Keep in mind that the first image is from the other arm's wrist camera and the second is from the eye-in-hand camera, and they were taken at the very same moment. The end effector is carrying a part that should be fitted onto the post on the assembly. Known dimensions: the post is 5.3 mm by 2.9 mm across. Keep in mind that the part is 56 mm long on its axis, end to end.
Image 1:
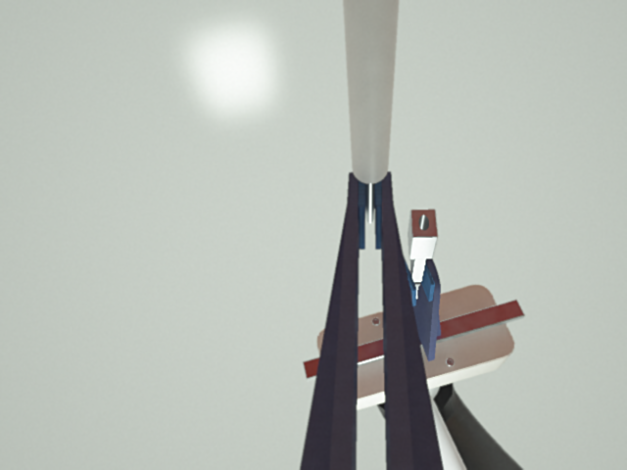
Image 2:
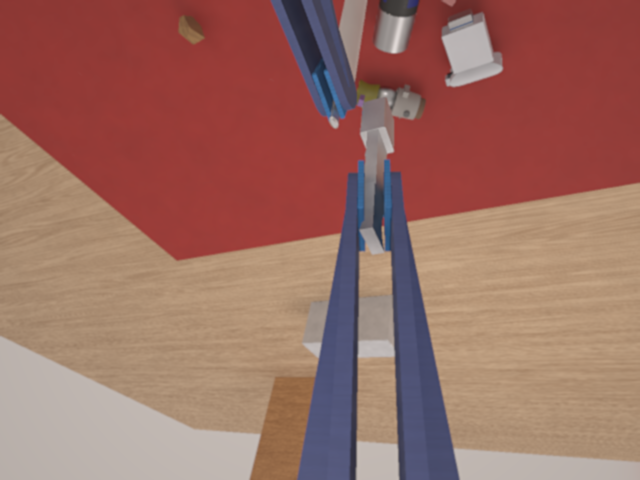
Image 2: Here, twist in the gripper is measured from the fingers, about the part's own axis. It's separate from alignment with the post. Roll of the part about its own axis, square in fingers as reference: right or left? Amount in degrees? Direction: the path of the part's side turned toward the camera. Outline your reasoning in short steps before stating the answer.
Across its leading end, its midline runs from [367, 114] to [390, 108]
Square in the fingers, that would run from [366, 112] to [390, 111]
So it's rolled about 16° left
Final answer: 16 deg left

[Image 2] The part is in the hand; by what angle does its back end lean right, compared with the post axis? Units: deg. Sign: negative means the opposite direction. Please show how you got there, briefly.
Leading end at [378, 111]
50 mm back along its center line: [373, 223]
If it were straight, that would be at [368, 222]
The difference has a component of 4.3 px right
At about 3.64 px/mm, that's 4.3 / 3.64 = 1.2 mm
Its back end leans asin(1.2 / 50) = 1° that way, so its leading end points left
Final answer: 1

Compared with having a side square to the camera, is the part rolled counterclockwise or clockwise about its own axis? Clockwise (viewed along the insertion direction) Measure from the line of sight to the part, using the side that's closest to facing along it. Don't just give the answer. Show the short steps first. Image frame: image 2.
Across its leading end, its midline runs from [367, 114] to [390, 108]
Square to the camera, that would run from [366, 111] to [390, 112]
So it's rolled about 19° counterclockwise
Final answer: Counterclockwise

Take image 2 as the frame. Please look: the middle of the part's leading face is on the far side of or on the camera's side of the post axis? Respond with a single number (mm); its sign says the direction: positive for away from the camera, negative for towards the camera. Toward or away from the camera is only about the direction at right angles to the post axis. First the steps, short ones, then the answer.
Image 2: leading end at [378, 111], post at [333, 123]
Image 1: leading end at [424, 222], post at [369, 217]
Let g be the gap along the axis, d the offset away from image 2's camera, and s the offset to the right in image 2
s ≈ 15.1 mm
In image 2 it looks -6.7 mm out along the axis: 0.62 g + 0.79 d - 0.06 s = -6.7
In image 1 it looks 1.7 mm out along the axis: 0.51 g - 0.77 d - 0.38 s = 1.7
Solving: g = 1.6 mm, d = -8.6 mm
Final answer: -8.6

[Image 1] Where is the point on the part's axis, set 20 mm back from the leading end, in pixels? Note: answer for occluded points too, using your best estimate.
[419, 249]

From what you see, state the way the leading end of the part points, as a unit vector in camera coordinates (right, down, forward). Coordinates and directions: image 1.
[-0.12, -0.47, -0.88]

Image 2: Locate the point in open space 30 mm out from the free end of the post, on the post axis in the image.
[322, 182]

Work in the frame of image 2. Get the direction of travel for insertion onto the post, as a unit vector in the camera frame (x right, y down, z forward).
[0.13, -0.78, 0.61]

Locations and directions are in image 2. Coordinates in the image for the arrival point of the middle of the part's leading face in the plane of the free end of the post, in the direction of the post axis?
[378, 109]

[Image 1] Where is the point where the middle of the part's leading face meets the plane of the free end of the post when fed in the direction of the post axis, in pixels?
[424, 220]

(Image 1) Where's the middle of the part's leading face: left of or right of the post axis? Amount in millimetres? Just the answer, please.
17.4 mm right

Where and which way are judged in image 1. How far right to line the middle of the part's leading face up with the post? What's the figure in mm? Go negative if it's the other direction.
-17.4
